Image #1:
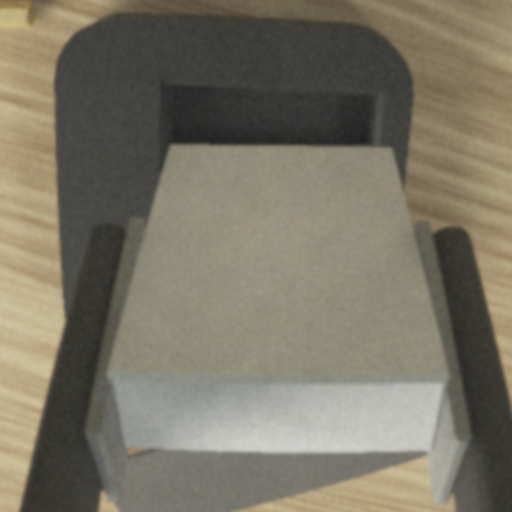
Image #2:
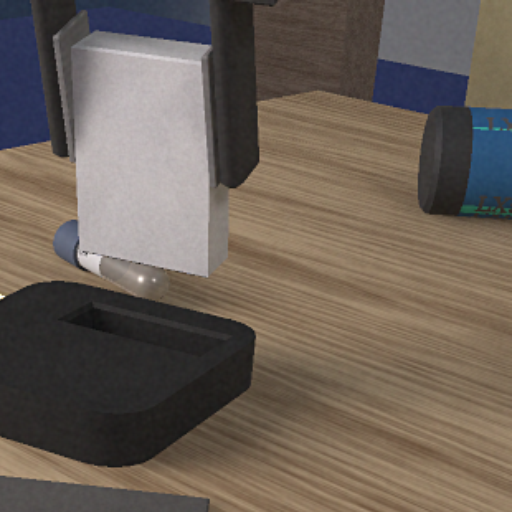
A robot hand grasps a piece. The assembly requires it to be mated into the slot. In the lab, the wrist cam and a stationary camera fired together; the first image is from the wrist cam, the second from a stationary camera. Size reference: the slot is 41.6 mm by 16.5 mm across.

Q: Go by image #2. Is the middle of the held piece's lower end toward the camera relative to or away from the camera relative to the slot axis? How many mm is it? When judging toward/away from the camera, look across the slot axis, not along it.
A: Toward, 3.1 mm

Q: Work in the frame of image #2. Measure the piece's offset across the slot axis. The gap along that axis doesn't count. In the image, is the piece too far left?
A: No

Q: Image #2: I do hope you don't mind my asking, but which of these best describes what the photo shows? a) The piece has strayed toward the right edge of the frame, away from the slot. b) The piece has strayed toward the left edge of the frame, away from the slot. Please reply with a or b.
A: a

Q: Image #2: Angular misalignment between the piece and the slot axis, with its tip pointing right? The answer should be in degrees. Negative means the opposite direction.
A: 4

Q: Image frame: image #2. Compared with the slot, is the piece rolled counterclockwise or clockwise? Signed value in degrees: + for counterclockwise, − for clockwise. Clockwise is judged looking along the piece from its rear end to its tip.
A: 3

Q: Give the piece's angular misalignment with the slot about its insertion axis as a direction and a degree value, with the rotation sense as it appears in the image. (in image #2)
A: anticlockwise 3 deg

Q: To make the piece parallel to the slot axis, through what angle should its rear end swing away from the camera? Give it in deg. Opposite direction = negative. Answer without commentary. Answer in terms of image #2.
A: 9

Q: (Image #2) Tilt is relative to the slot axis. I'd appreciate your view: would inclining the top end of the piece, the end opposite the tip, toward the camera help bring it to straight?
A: No
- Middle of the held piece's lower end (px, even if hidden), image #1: (280, 176)
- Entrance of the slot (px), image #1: (269, 131)
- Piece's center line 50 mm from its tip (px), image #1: (278, 375)
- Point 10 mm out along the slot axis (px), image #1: (268, 145)
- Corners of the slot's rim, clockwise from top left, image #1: (166, 85), (377, 96), (370, 176), (165, 165)
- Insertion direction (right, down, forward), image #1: [0.00, -0.33, 0.94]
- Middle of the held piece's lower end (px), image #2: (152, 255)
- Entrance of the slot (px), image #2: (143, 327)
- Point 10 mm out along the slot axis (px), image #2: (146, 293)
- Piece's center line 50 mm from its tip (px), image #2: (150, 74)
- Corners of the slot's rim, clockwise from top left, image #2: (62, 319), (93, 303), (226, 336), (198, 354)
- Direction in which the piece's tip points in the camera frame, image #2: [0.07, 0.84, 0.53]
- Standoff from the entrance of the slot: 21.6 mm
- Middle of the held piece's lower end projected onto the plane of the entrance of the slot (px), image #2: (147, 332)
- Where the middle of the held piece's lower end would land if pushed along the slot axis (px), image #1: (281, 143)
